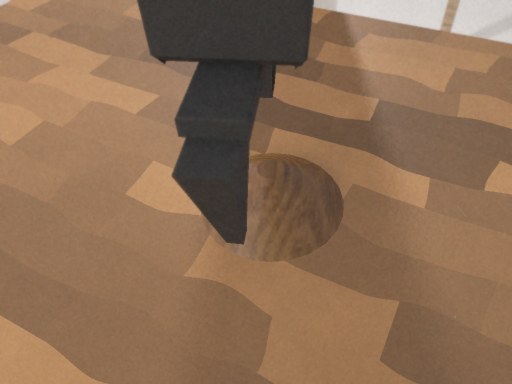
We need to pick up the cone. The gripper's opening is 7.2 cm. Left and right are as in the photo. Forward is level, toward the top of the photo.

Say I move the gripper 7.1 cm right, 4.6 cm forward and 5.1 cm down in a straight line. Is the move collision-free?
No
